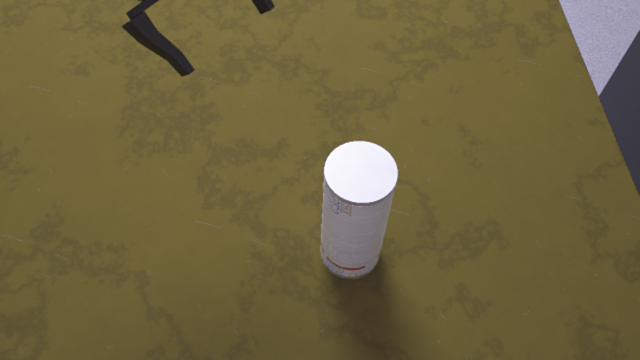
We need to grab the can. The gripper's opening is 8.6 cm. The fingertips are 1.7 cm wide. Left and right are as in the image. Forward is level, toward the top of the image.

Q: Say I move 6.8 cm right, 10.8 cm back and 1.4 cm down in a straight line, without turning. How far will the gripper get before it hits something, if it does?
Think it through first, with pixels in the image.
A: Path of the gripper's tip: (229, 40) to (312, 161)
Height above the table: 14.2 cm to 12.8 cm
Nothing is in the way.
Answer: All the way
